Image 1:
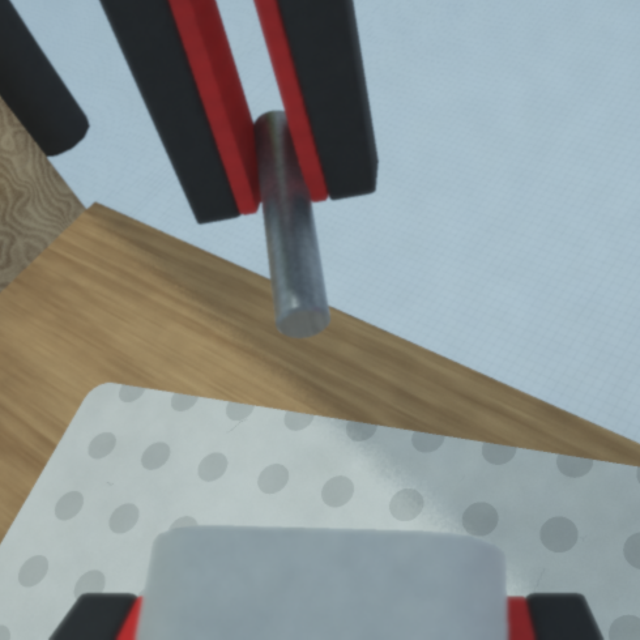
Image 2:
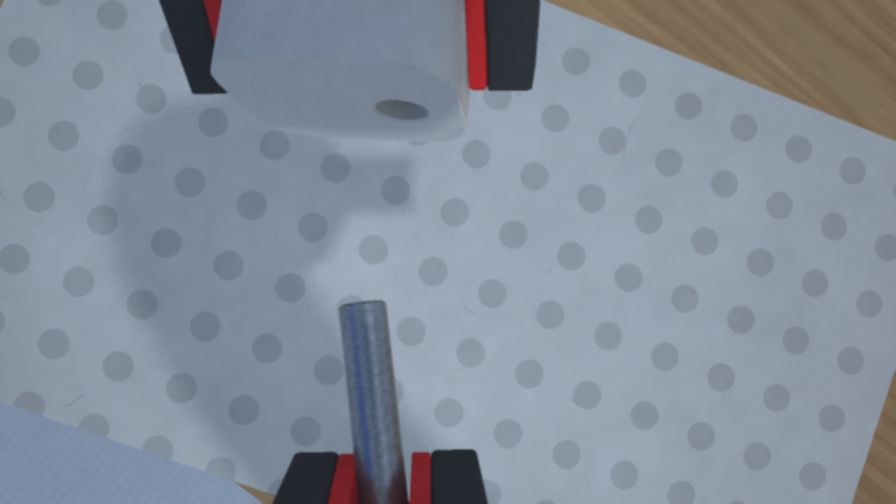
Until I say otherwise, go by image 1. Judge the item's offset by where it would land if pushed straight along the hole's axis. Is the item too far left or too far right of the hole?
right
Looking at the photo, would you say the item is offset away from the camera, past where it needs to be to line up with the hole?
No
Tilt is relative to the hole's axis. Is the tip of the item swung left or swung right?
It's swung right.
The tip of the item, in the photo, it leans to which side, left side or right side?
right
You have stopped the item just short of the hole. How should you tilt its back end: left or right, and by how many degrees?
Right, 11°
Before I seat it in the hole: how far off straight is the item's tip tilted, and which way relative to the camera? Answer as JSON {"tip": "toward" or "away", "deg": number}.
{"tip": "toward", "deg": 6}
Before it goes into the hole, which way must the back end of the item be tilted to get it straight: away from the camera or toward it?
The back end must be tilted 6° toward the camera.
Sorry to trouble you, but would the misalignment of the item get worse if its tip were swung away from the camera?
No
